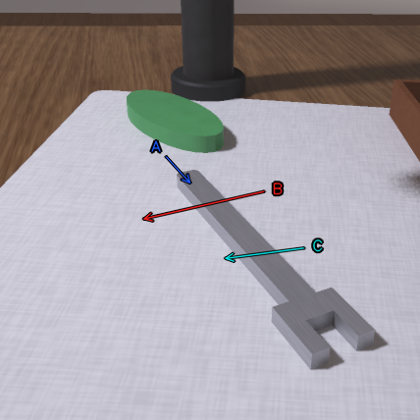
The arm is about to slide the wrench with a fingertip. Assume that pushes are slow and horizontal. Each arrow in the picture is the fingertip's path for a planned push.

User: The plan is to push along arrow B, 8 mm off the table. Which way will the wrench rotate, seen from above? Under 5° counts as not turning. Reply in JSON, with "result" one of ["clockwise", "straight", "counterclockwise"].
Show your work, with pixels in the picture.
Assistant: The push goes from [264, 191] to [144, 218].
In the picture, it goes mostly left.
The center of mass is at [256, 253].
The push's line passes above the center of mass.
Pushing left, above the center of mass, turns it counterclockwise.
Answer: {"result": "counterclockwise"}
